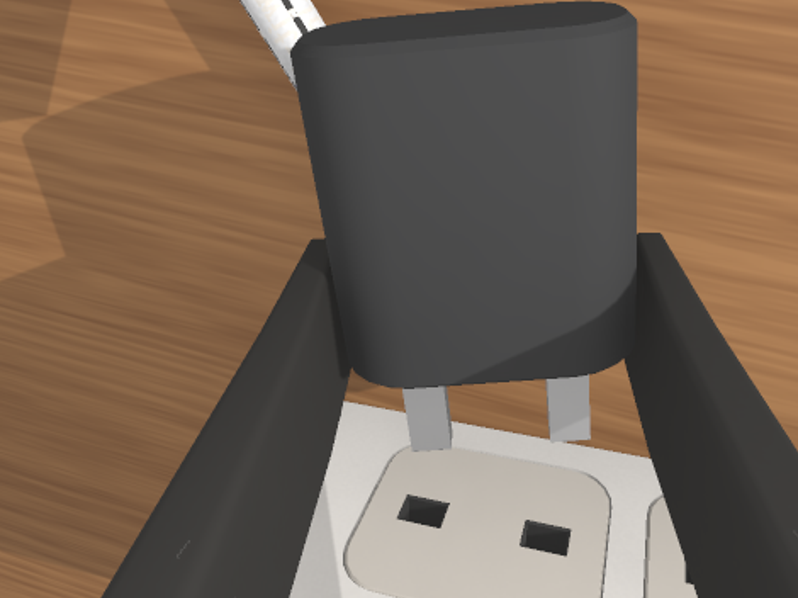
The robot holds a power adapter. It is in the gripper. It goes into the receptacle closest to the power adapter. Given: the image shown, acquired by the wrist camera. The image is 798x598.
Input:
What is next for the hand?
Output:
Swing the power adapter's rear end 6° to the right, pivoting on its tip. Twist it 14° clockwise, as seen from its rear end. Shift the power adapter 0.24 cm to the left and 0.15 cm away from the viewer. Then slide it straight in.
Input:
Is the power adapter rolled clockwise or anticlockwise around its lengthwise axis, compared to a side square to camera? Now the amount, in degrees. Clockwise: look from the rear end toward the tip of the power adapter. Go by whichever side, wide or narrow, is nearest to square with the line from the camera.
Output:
clockwise, 2°
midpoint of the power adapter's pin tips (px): (500, 439)
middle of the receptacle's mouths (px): (483, 524)
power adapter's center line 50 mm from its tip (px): (473, 143)
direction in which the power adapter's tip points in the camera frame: [0.08, 0.91, 0.40]
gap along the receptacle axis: 2.04 cm
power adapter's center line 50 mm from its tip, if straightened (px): (512, 143)
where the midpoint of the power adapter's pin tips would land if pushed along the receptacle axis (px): (497, 531)
